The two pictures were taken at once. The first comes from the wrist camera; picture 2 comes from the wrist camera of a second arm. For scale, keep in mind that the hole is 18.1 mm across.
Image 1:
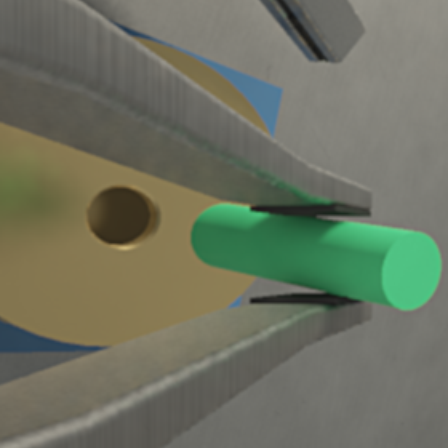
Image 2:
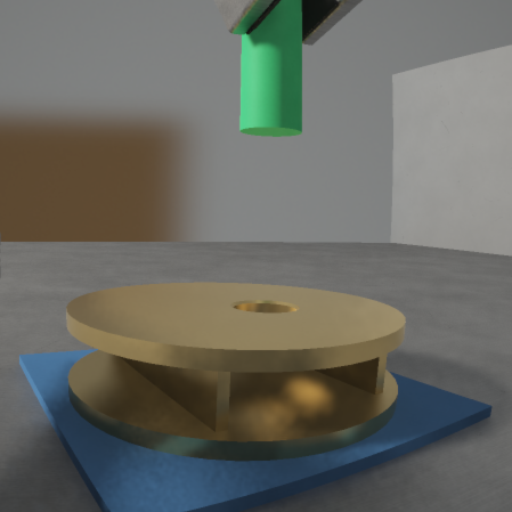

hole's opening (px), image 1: (124, 217)
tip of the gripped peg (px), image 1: (224, 236)
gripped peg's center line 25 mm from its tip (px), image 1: (286, 247)
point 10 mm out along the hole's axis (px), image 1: (143, 220)
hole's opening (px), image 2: (265, 306)
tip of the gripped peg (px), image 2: (271, 132)
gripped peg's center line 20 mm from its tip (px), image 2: (271, 63)
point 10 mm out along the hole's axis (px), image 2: (266, 270)
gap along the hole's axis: 48.9 mm
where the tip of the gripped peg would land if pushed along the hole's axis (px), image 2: (265, 306)
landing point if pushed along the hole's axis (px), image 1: (124, 217)

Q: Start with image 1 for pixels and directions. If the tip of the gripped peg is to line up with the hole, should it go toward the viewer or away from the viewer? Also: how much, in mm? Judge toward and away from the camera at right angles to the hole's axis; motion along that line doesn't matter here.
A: 0.0 mm

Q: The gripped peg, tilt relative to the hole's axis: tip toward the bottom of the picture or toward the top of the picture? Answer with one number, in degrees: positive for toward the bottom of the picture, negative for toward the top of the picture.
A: 0
